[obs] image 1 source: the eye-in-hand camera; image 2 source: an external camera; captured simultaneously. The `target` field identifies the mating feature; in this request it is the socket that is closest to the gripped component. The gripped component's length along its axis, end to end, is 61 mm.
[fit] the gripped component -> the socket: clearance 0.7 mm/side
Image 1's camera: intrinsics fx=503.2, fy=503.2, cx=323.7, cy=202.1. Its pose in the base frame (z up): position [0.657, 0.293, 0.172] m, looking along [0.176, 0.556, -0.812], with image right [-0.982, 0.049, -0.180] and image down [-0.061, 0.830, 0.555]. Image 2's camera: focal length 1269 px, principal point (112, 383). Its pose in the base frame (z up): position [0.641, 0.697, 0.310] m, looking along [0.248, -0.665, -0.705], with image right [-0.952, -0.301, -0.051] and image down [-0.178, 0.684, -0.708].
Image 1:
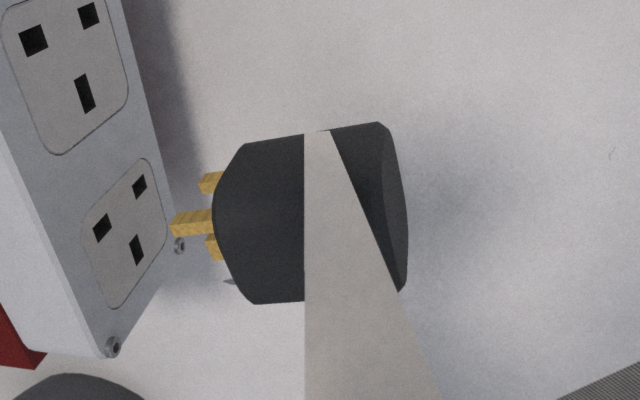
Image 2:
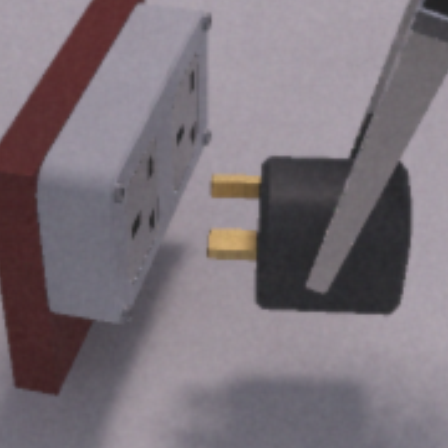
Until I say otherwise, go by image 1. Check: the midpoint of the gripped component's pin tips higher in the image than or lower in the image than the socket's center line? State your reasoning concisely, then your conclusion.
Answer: Tip at (201, 228), socket at (130, 231)
Gap along the axis ≈ 21.8 mm
Pushed straight in, it lands at (136, 223)
Its miss has a component of 8.0 px up in the image
Scale that way ≈ 3.2 px/mm
Offset = 8.0 / 3.2 = 2.5 mm
Answer: higher
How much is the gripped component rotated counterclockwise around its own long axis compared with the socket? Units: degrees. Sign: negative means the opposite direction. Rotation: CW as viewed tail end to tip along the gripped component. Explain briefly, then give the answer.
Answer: Across its tip, its midline runs from (186, 197) to (214, 257)
Matched to the socket, that would run from (186, 197) to (214, 257)
So it's rolled about 0°
Answer: 0
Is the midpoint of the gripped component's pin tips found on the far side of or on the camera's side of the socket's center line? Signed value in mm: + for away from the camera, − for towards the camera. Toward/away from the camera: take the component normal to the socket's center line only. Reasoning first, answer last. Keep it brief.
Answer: Image 1: tip at (201, 228), socket at (130, 231)
Image 2: tip at (208, 231), socket at (142, 211)
Let g be the gap along the axis, d the offset away from image 1's camera, and s the offset downward in image 1
s ≈ -2.5 mm
In image 1 it looks 20.3 mm out along the axis: 0.86 g + 0.51 d = 20.3
In image 2 it looks 3.0 mm across the axis (down is positive): 1.0 d - 0.01 s = 3.0
Solving: g = 21.8 mm, d = 3.0 mm
Answer: 3.0
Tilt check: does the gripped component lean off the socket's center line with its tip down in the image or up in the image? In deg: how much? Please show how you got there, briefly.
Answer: Tip at (201, 228)
50 mm back along its center line: (358, 209)
If it were straight, that would be at (361, 240)
The difference has a component of 29.7 px up in the image
At about 3.48 px/mm, that's 29.7 / 3.48 = 8.5 mm
Its tail end leans asin(8.5 / 50) = 10° that way, so its tip points down in the image
Answer: down, 10 degrees
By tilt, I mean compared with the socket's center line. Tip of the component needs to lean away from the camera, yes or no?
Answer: No
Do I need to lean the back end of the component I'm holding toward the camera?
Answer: No.
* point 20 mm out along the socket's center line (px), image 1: (190, 235)
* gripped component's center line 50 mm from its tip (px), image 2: (366, 237)
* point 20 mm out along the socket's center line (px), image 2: (203, 220)
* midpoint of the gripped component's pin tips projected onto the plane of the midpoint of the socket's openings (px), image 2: (143, 221)
